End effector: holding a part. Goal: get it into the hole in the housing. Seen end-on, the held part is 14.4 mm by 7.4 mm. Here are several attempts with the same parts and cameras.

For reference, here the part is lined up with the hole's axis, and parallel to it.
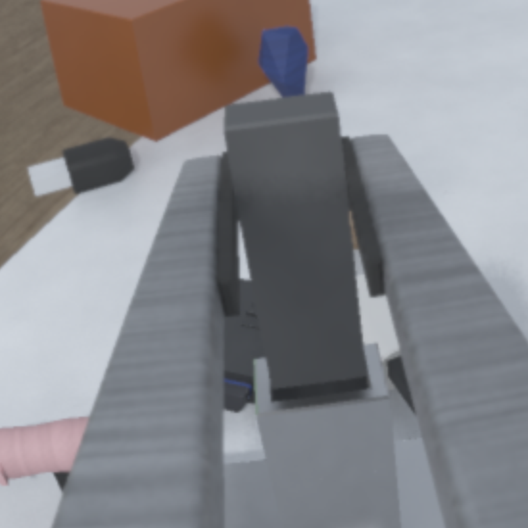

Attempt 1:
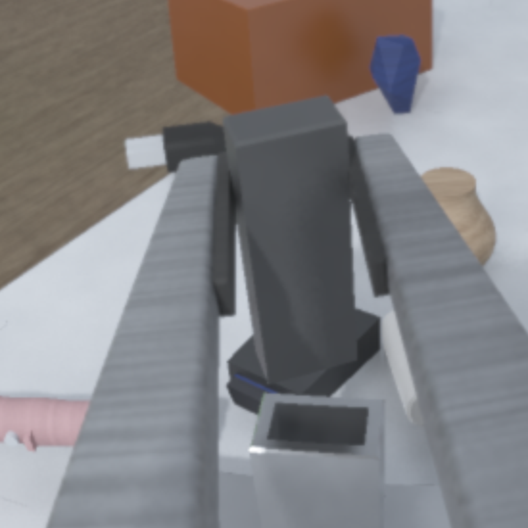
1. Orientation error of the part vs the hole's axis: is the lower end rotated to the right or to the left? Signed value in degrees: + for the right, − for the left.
+0.9
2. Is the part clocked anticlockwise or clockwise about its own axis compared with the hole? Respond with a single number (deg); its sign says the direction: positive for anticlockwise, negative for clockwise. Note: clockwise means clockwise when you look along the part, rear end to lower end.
+25.5
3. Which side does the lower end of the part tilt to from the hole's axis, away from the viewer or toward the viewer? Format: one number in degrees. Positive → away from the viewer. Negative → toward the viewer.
+5.1
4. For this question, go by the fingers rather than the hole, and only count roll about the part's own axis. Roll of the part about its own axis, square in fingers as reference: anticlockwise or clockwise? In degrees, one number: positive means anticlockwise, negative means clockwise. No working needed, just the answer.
+13.0
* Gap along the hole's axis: 10 mm

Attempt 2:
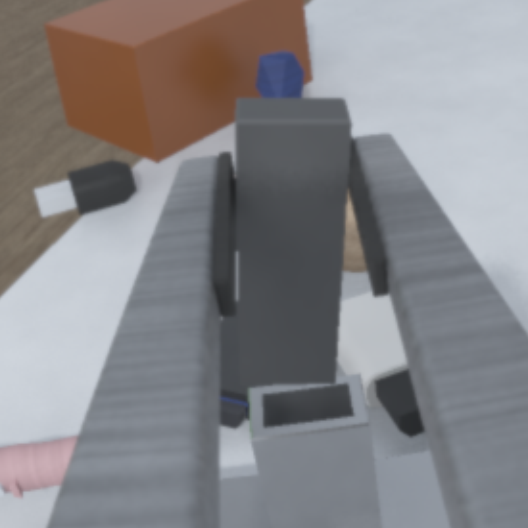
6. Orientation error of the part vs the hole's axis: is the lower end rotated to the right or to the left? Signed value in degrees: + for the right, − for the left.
-8.3
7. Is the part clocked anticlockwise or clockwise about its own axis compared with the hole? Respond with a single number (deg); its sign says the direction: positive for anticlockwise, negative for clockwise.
0.0
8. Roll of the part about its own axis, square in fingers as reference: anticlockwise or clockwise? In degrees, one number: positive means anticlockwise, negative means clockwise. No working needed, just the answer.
0.0
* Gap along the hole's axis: 16 mm

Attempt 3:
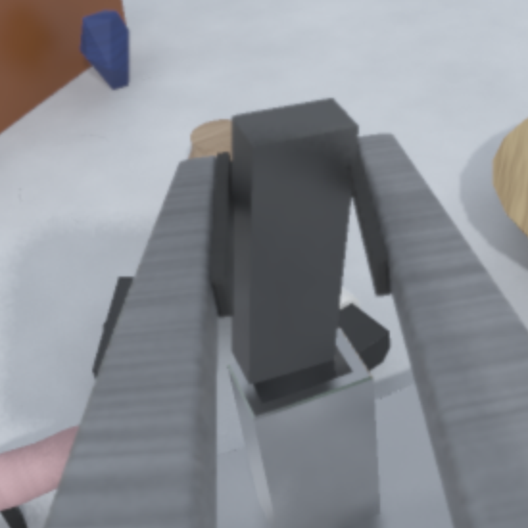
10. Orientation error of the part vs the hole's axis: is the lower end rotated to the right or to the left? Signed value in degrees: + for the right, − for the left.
-7.7
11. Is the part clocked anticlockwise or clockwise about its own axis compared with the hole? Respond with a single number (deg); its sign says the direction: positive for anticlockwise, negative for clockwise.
+2.9
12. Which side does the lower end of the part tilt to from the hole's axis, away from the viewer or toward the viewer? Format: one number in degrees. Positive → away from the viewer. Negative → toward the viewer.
+2.4
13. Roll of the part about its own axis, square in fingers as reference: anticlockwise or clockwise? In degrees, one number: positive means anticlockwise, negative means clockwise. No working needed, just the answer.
+19.8
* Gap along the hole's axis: 4 mm
